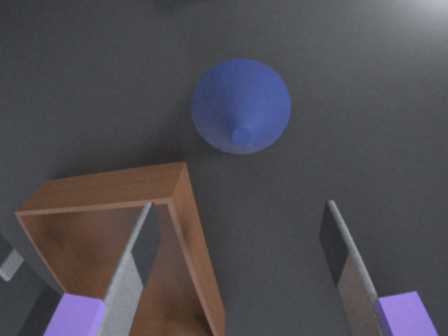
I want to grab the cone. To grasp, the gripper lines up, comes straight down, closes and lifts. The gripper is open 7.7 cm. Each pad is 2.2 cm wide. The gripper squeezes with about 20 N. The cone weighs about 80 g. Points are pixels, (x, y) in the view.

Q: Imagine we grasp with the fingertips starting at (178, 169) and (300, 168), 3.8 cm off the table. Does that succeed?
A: No
